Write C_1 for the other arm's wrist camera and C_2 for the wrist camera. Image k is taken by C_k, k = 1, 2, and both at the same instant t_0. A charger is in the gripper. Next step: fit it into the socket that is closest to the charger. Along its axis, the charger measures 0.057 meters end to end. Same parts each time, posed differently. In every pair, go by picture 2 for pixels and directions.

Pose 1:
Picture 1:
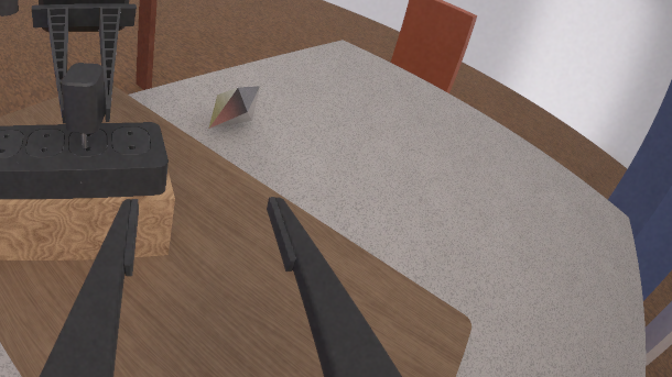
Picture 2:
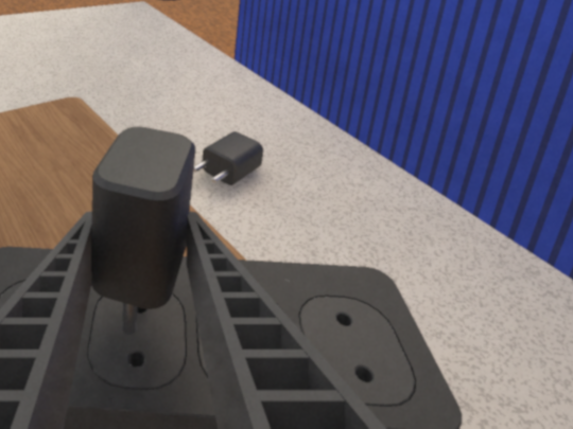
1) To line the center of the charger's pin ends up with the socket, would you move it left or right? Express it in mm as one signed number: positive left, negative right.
-0.4
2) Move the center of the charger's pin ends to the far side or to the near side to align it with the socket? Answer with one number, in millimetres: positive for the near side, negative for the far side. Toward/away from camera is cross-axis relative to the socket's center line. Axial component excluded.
5.2
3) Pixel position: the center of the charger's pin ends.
(138, 305)
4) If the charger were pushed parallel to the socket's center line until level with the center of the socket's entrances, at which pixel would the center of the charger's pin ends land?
(137, 317)

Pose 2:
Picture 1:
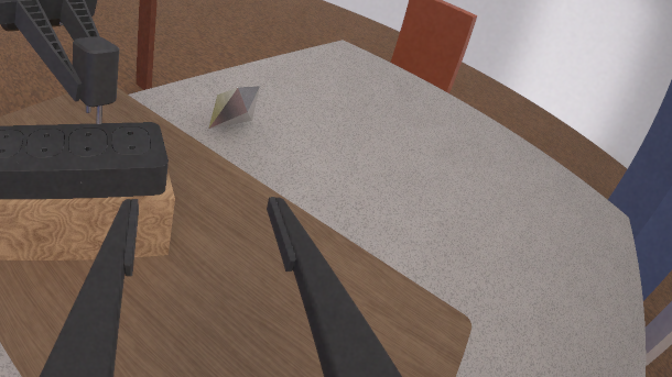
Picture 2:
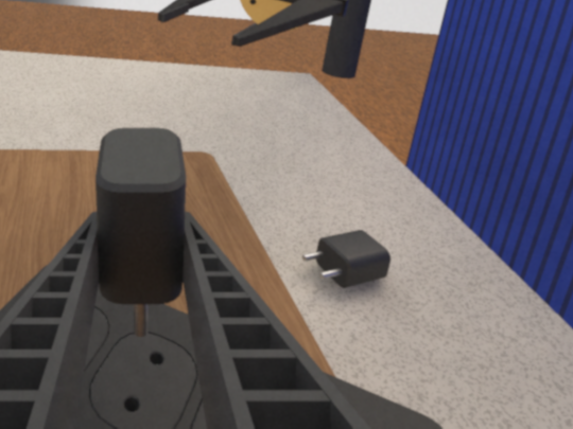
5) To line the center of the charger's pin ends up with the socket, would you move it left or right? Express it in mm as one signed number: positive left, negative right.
-3.8
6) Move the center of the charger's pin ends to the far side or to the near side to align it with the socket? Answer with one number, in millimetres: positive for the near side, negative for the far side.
4.8
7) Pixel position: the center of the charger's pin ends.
(140, 307)
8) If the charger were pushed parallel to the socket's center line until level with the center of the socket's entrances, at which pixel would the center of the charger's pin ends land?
(134, 365)

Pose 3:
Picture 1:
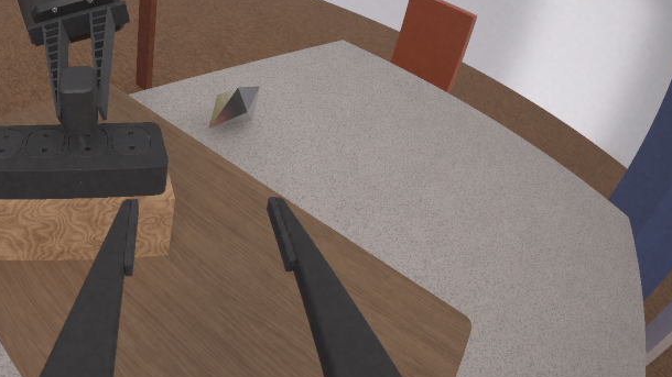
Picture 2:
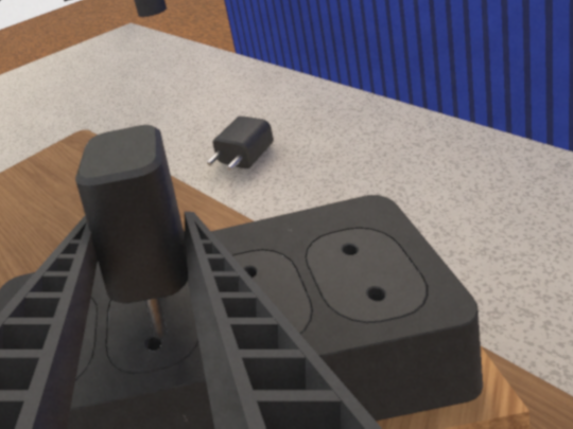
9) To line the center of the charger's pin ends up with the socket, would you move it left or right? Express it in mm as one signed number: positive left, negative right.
3.0
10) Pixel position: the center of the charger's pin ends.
(160, 310)
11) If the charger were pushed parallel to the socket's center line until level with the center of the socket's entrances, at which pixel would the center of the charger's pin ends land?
(161, 314)

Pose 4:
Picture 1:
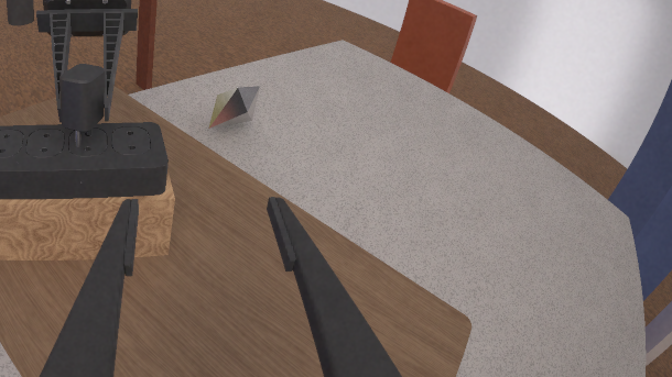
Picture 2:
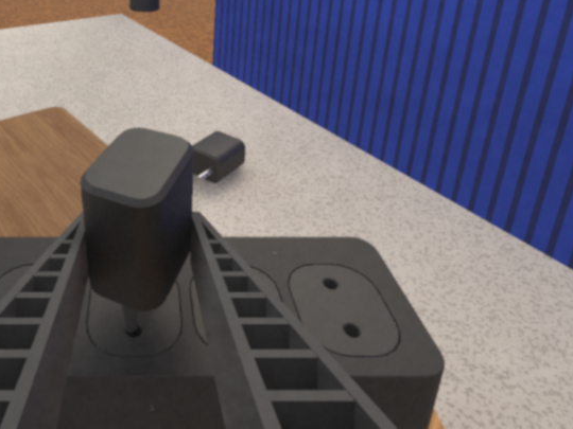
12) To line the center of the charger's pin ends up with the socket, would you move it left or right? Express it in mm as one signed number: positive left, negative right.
3.0
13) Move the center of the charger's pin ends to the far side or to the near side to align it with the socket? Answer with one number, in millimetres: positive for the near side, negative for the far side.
0.0
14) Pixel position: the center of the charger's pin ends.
(143, 303)
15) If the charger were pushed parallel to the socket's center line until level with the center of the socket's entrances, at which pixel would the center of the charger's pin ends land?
(143, 305)

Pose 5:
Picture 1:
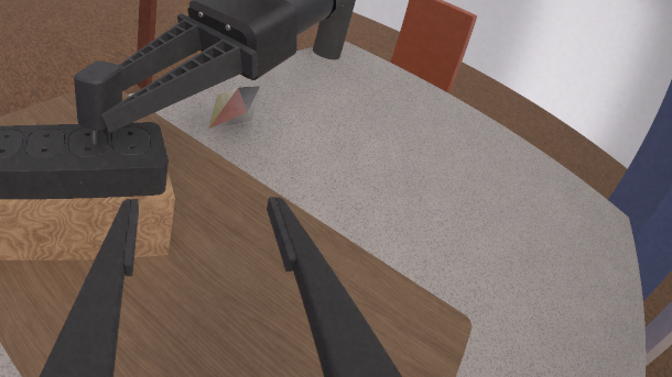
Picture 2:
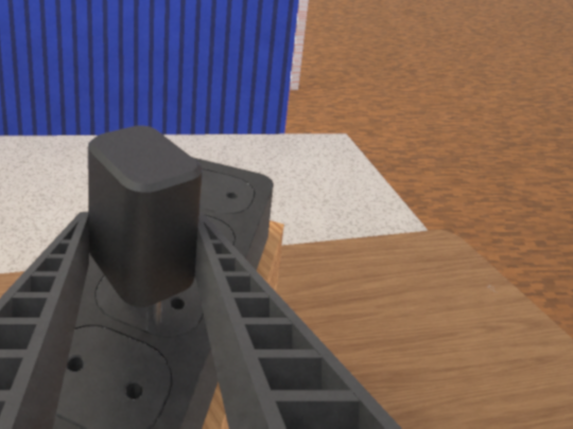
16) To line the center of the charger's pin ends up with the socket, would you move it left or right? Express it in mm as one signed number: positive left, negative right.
-4.5
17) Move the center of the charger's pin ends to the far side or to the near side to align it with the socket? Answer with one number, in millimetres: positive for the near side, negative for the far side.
-9.9
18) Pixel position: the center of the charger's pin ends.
(138, 308)
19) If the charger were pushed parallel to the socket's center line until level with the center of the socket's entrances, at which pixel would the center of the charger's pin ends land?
(137, 316)

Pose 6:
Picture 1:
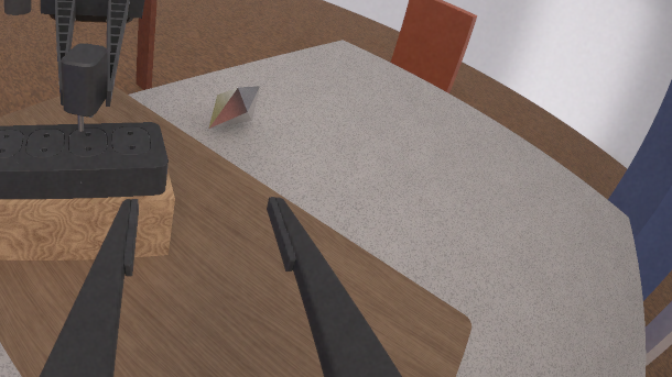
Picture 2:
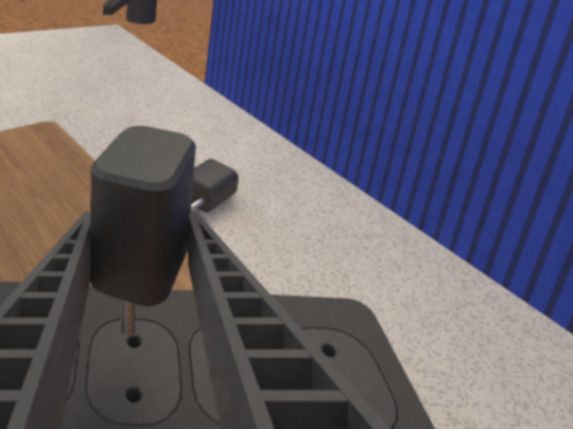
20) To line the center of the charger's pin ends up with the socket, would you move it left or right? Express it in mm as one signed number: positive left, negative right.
0.1
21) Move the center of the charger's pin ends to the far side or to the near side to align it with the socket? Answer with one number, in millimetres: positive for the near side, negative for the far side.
4.3
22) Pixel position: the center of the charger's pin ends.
(138, 308)
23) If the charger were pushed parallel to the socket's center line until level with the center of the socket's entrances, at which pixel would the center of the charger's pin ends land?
(135, 354)
